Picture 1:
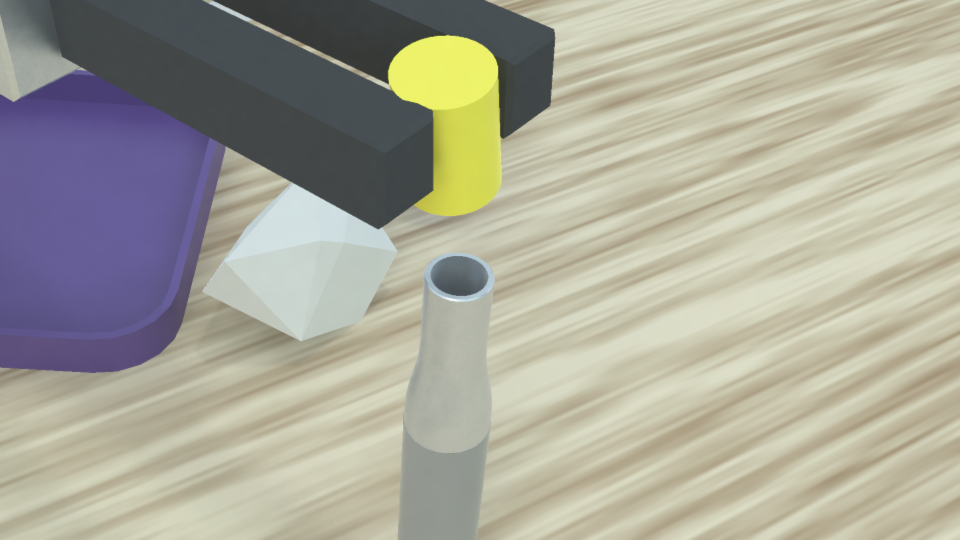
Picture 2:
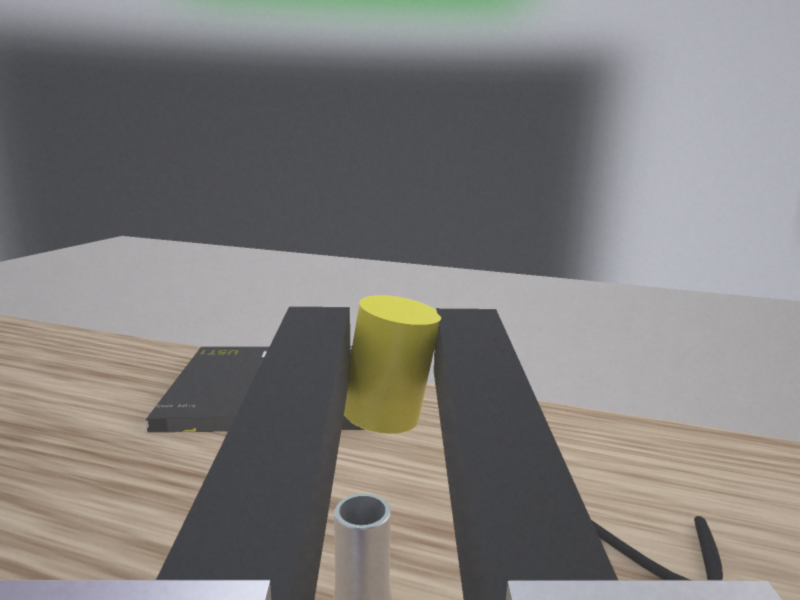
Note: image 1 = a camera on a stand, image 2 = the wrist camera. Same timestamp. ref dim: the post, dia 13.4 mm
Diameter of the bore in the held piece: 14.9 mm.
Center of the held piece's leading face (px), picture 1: (451, 179)
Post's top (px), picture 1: (459, 275)
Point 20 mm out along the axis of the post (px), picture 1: (466, 194)
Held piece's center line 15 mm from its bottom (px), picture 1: (446, 116)
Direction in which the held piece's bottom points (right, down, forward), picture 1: [0.04, 0.64, 0.77]
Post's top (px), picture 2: (362, 510)
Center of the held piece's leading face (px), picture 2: (380, 413)
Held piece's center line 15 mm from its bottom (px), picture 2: (392, 352)
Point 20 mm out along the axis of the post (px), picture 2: (362, 434)
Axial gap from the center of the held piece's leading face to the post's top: 26 mm
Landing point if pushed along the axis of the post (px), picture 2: (379, 511)
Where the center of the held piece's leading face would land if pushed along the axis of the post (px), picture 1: (443, 285)
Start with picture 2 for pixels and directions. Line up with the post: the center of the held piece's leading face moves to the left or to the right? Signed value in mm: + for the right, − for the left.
-4
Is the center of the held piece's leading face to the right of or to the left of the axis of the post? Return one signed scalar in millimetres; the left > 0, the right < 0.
-4
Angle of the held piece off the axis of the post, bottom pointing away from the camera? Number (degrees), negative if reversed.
0.9
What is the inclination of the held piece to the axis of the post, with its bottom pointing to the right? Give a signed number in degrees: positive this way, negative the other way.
-9.3
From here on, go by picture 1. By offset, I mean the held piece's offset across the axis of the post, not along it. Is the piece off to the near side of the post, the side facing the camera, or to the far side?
near
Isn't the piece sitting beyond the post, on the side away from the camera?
No
